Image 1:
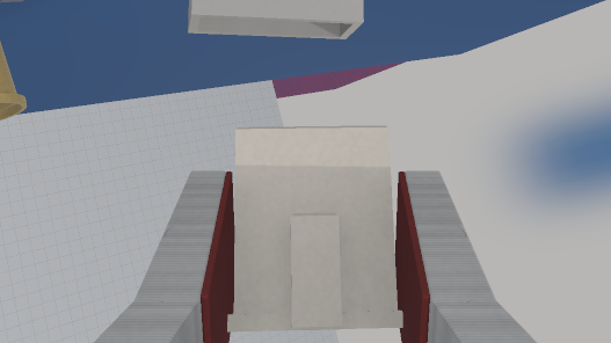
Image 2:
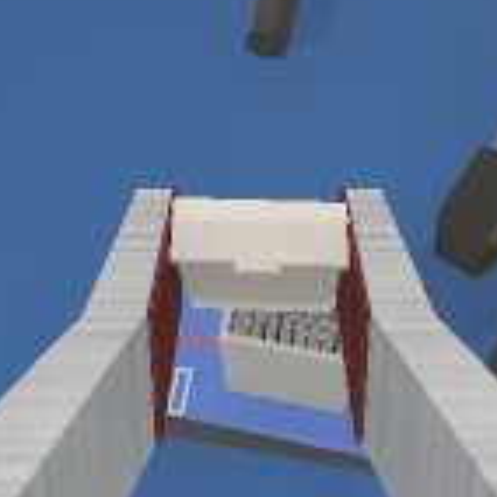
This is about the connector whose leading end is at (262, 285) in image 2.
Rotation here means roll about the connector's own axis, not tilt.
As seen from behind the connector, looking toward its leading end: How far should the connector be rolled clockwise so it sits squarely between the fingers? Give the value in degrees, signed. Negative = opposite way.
-2
